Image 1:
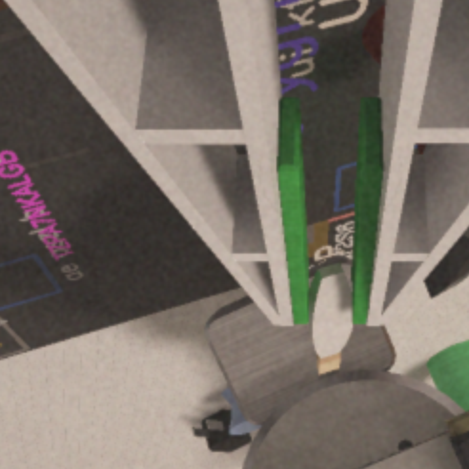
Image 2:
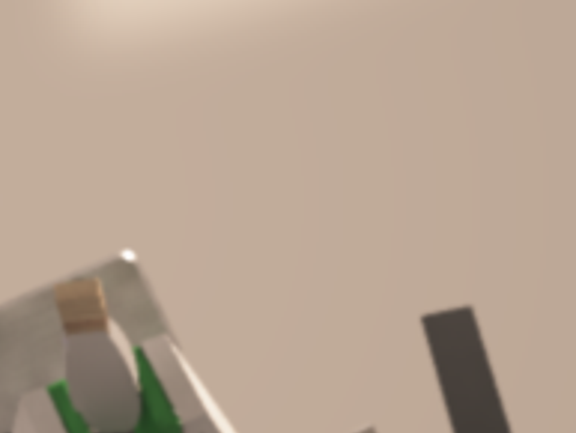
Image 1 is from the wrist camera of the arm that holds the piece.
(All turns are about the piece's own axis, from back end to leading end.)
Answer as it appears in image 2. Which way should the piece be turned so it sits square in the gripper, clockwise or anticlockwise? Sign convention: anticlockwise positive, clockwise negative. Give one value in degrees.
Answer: 20
